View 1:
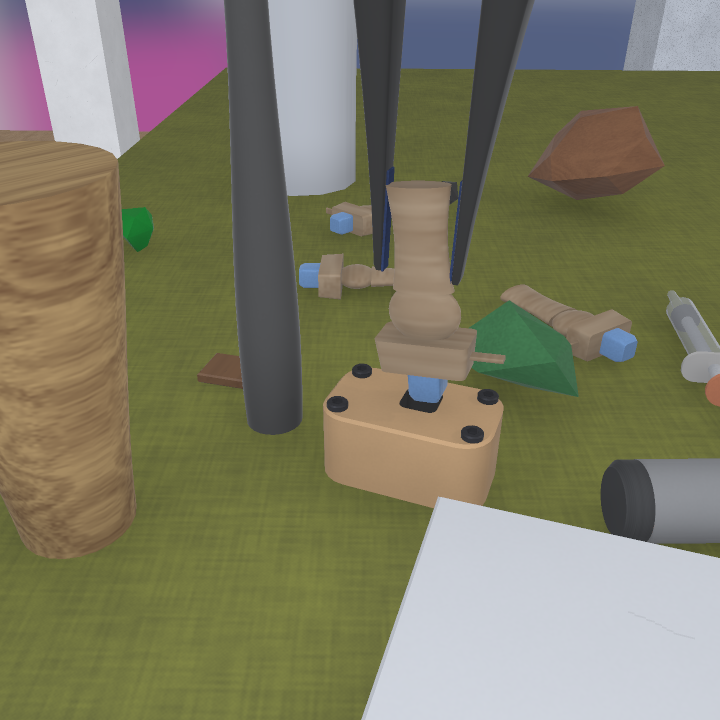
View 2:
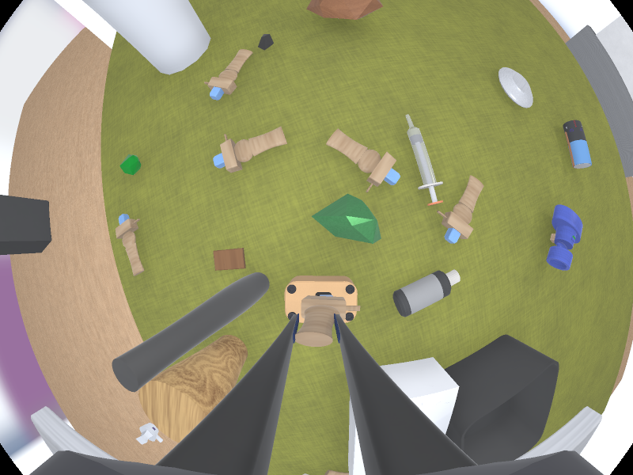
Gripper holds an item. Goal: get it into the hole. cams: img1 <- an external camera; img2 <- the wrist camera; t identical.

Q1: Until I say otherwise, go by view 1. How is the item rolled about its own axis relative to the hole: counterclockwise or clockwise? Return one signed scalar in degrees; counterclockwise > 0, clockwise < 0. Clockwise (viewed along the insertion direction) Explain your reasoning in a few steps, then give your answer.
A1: Across its tip, its midline runs from (416, 393) to (440, 396)
Matched to the hole, that would run from (416, 393) to (441, 396)
So it's rolled about 1° clockwise
Answer: -1
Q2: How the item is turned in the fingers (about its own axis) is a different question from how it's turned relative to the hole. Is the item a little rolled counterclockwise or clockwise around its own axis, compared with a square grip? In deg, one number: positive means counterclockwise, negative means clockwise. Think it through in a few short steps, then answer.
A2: Across its tip, its midline runs from (416, 393) to (440, 396)
Square in the fingers, that would run from (416, 393) to (441, 396)
So it's rolled about 1° clockwise
Answer: -1
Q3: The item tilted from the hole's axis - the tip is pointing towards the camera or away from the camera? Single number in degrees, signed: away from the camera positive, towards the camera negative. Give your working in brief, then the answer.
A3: If it were straight, the item would be seen about 57° from end-on
It's seen about 58° from end-on
Its back end leans 58 - 57 = 1° away from the camera, so its tip points towards the camera
Answer: -1
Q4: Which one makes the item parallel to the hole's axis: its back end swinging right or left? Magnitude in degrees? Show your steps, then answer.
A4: Tip at (428, 395)
50 mm back along its center line: (420, 234)
If it were straight, that would be at (439, 236)
The difference has a component of 18.8 px left
At about 3.81 px/mm, that's 18.8 / 3.81 = 4.9 mm
Its back end leans asin(4.9 / 50) = 6° that way, so its tip points right
Answer: 6 deg right
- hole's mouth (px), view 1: (421, 400)
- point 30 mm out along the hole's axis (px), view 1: (426, 310)
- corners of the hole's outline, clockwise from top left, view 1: (409, 387), (444, 394), (434, 413), (397, 405)
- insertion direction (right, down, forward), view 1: [-0.01, 0.86, 0.51]
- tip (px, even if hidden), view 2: (326, 300)
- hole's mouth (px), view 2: (323, 299)
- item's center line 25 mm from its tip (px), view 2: (322, 312)
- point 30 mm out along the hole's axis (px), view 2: (323, 313)
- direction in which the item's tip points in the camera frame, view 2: [0.14, -0.01, 0.99]
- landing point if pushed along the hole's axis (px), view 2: (326, 300)
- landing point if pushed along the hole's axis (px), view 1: (428, 401)
